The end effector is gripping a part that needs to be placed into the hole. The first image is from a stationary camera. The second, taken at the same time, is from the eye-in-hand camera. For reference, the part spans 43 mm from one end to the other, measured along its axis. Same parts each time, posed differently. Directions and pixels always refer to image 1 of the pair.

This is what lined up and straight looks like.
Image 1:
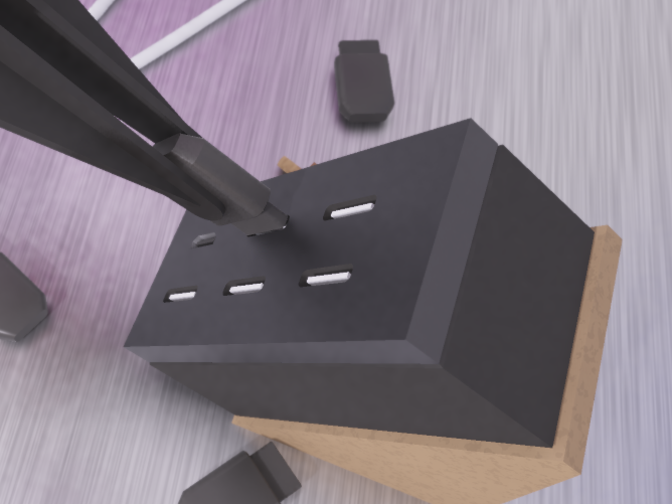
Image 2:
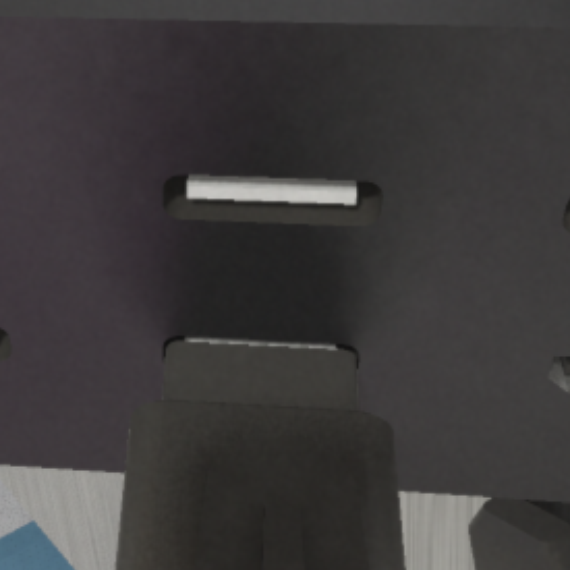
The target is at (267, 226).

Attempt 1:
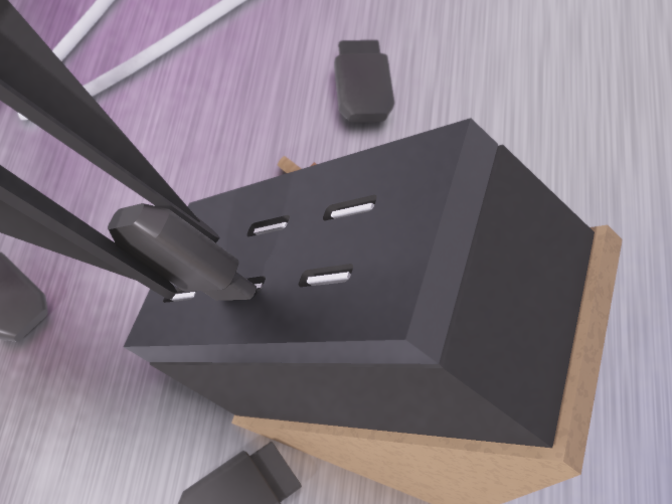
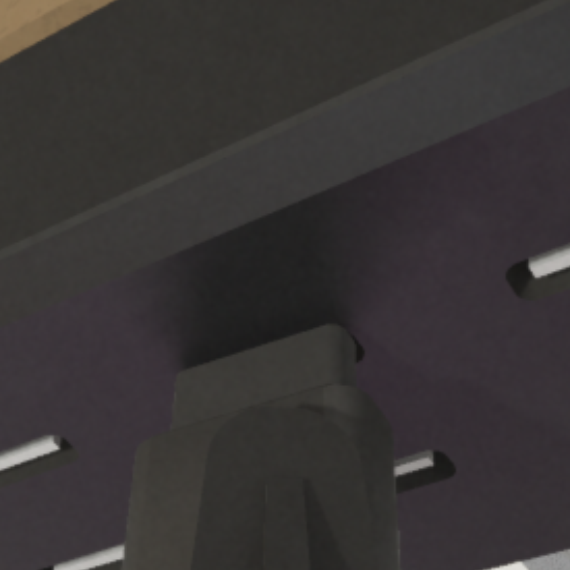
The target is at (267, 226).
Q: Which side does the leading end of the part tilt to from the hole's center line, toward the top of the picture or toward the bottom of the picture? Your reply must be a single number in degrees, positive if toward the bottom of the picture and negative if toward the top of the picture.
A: 1
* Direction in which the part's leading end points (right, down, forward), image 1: [0.73, 0.54, 0.42]
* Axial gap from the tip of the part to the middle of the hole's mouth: 1.1 mm

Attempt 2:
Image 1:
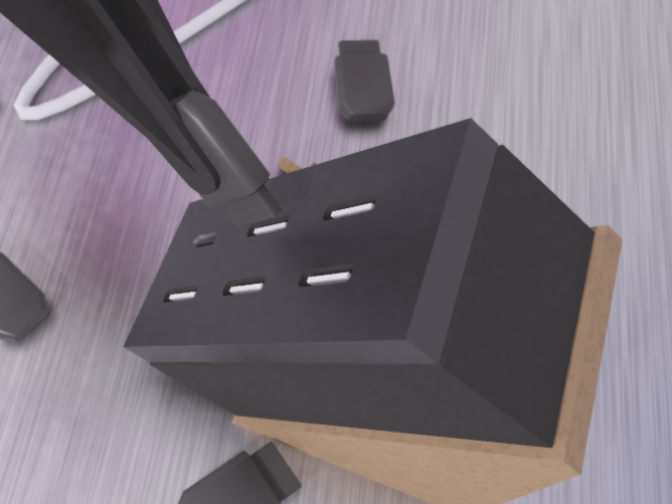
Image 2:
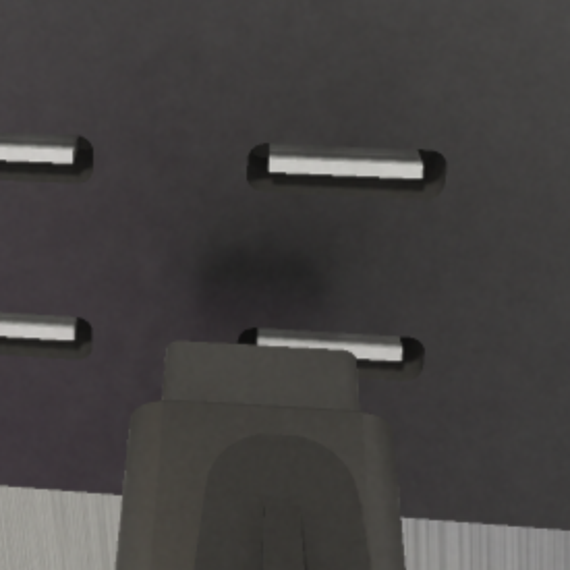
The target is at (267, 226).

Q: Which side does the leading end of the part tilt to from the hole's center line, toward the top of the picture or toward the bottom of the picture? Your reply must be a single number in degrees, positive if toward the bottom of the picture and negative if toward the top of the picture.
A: 15
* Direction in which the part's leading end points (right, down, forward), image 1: [0.60, 0.76, 0.24]
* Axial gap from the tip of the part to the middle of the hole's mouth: 8.4 mm
